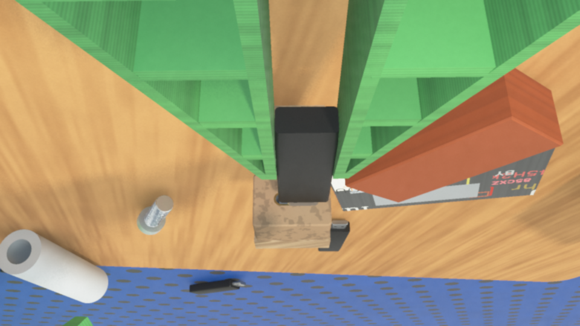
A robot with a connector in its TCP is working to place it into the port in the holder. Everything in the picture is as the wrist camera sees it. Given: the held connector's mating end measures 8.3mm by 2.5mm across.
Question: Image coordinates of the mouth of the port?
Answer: (291, 198)

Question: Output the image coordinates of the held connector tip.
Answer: (302, 201)

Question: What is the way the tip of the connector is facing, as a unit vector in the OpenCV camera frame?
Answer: [0.01, 0.40, 0.92]

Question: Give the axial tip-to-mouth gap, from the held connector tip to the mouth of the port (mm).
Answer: 0

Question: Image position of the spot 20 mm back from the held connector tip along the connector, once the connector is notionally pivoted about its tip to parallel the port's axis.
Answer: (304, 172)

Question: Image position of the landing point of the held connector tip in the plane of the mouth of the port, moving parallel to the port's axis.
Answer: (302, 201)

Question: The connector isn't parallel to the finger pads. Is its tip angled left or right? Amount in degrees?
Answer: 0.0°

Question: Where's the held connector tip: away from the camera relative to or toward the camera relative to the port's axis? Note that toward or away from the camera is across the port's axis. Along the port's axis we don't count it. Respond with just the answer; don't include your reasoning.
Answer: Toward

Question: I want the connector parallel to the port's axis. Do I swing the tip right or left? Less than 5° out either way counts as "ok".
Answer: ok
